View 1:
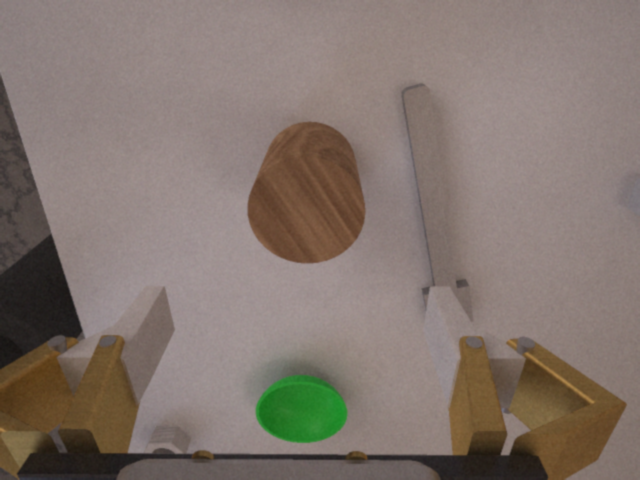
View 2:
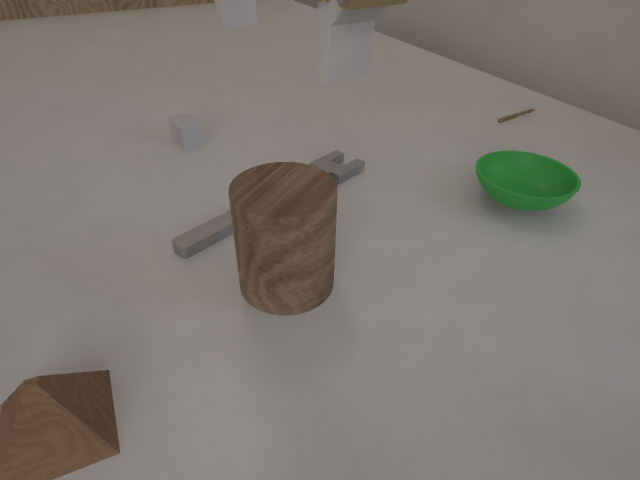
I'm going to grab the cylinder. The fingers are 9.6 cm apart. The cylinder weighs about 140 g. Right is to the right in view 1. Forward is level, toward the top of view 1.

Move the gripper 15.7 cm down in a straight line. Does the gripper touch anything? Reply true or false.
true
